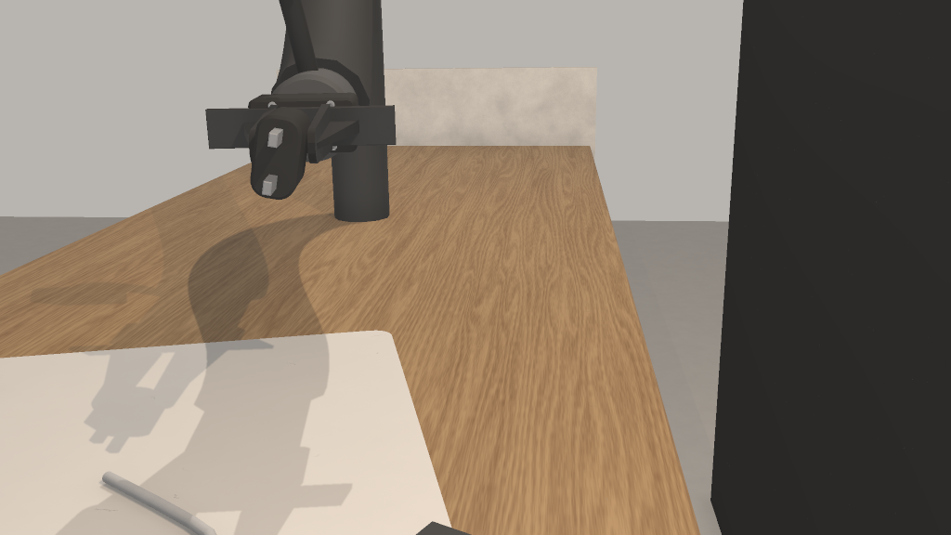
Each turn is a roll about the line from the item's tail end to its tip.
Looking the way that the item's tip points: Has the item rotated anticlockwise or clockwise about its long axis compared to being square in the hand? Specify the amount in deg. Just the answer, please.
anticlockwise, 10.9°
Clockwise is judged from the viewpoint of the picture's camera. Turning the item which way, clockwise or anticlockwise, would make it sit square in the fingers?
anticlockwise
